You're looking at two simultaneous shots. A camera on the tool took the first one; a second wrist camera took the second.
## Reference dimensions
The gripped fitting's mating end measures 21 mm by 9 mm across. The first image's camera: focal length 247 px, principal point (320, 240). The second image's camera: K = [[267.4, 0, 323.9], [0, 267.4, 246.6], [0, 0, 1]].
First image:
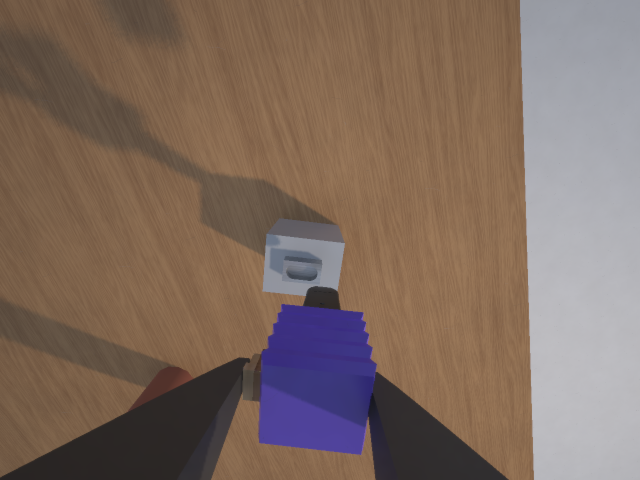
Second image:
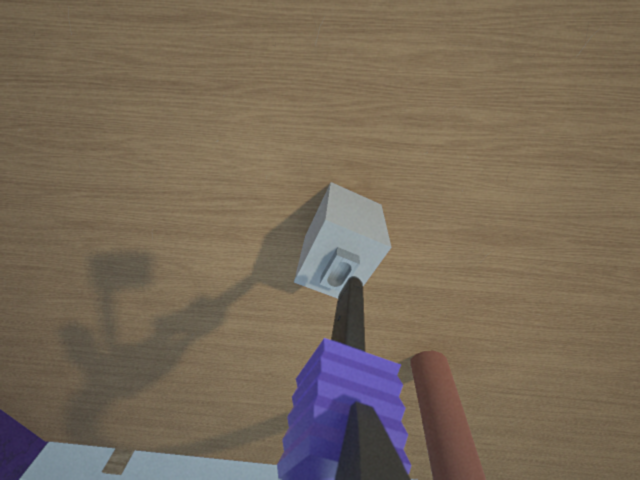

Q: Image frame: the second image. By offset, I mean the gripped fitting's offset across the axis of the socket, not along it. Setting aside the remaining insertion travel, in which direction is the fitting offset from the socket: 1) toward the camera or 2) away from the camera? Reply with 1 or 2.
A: 1
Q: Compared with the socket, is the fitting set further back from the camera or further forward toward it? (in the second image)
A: Further forward
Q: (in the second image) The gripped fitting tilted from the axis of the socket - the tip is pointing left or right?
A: right
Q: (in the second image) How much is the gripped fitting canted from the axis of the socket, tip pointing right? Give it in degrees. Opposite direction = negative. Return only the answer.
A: 3.4
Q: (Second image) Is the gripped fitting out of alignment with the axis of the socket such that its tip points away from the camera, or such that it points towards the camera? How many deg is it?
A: towards, 1.9°
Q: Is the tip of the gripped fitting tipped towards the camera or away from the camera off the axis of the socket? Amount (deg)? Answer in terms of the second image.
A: towards, 1.9°
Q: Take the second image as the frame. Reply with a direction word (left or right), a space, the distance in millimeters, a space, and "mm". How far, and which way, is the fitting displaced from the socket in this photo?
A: right 7.3 mm
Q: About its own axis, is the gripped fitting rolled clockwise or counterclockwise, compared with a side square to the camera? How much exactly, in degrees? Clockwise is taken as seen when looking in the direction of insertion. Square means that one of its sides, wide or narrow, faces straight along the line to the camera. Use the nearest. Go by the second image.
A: clockwise, 21.7°
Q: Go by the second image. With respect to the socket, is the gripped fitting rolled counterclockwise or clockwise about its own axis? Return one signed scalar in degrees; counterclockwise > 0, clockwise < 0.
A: 2.0
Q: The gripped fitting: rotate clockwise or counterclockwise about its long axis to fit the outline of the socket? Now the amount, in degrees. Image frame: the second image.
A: clockwise, 2.0°
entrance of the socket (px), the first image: (301, 272)
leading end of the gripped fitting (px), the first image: (322, 291)
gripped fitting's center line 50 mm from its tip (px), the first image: (319, 337)
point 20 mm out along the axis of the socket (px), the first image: (300, 284)
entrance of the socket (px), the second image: (339, 274)
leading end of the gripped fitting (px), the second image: (350, 285)
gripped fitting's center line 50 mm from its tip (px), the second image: (344, 366)
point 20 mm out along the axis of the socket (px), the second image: (338, 295)
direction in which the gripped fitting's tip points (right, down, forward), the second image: [0.13, -0.59, 0.79]
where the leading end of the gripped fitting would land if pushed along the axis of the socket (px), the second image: (350, 259)
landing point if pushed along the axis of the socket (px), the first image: (322, 275)
